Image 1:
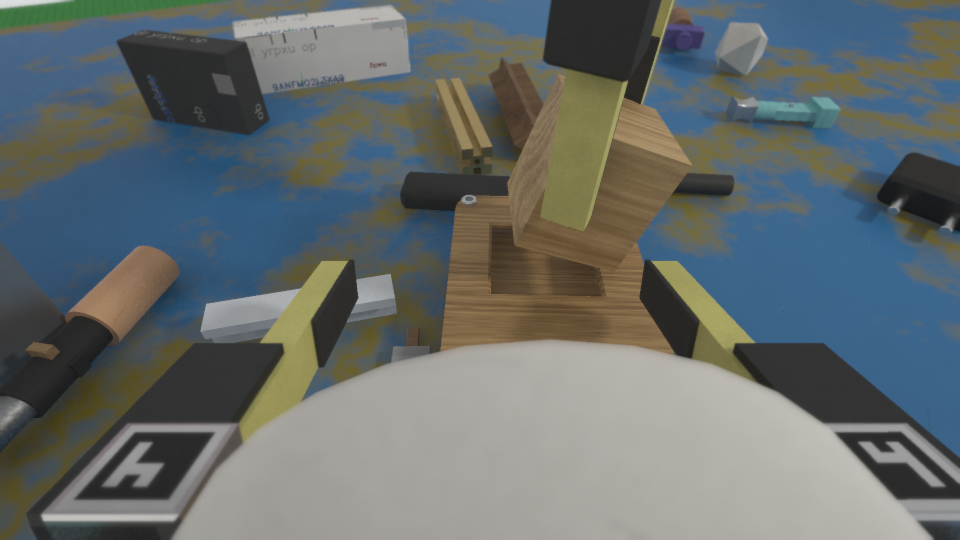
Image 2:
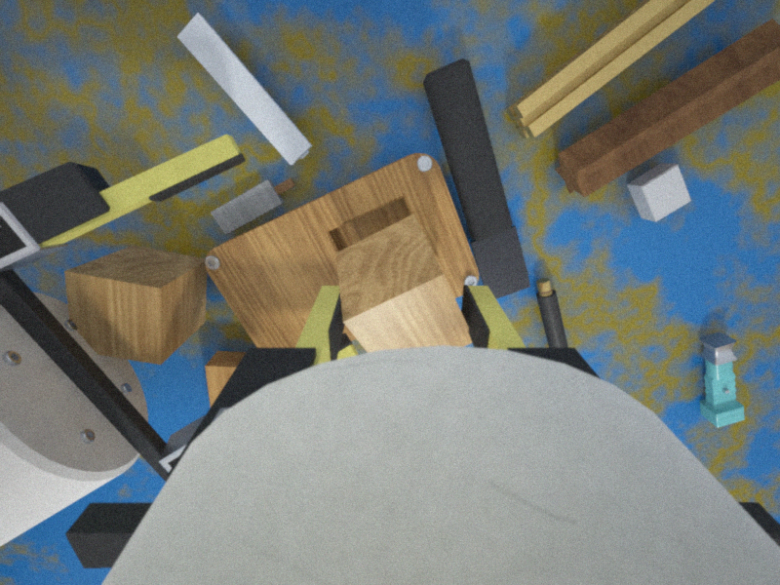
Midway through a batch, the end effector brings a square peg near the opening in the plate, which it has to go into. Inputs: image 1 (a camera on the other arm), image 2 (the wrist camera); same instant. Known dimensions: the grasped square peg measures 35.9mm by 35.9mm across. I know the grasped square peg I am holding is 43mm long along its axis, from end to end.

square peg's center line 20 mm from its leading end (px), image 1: (584, 178)
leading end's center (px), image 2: (392, 265)
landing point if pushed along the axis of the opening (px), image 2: (391, 257)
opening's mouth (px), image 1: (542, 256)

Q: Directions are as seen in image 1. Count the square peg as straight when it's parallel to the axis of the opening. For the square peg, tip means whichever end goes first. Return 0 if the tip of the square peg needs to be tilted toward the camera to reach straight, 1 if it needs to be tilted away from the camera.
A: 1

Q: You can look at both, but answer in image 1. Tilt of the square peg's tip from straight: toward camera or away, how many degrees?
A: Toward, 4°
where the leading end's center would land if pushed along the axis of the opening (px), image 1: (554, 251)

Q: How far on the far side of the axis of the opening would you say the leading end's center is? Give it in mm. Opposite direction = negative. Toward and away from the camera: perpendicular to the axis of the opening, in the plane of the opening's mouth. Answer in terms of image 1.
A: 3.4
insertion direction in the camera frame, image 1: [-0.01, 0.73, 0.68]
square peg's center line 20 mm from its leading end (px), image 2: (401, 293)

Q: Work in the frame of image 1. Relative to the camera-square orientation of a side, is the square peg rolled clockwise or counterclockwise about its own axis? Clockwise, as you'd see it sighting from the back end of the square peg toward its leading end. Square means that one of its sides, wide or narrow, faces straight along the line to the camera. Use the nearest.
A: counterclockwise
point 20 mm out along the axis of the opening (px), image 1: (548, 211)
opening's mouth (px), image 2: (382, 252)
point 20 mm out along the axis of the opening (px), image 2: (382, 264)
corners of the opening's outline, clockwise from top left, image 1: (491, 223), (587, 225), (602, 294), (490, 291)

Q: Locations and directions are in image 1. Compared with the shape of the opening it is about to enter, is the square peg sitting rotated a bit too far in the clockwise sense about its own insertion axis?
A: No

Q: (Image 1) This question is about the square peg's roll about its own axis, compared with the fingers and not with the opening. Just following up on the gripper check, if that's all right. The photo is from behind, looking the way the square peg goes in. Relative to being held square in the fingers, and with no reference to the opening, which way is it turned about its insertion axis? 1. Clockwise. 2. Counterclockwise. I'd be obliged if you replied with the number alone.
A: 2

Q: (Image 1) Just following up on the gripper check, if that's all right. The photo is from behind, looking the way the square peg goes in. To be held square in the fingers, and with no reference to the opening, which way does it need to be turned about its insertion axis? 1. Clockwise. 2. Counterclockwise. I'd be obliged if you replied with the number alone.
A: 1
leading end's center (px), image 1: (557, 225)

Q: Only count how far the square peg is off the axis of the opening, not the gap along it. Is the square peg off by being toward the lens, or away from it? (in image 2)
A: Away from the lens, 3.0 mm.

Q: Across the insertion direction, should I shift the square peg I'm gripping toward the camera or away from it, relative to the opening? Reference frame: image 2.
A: I should shift it toward the camera.
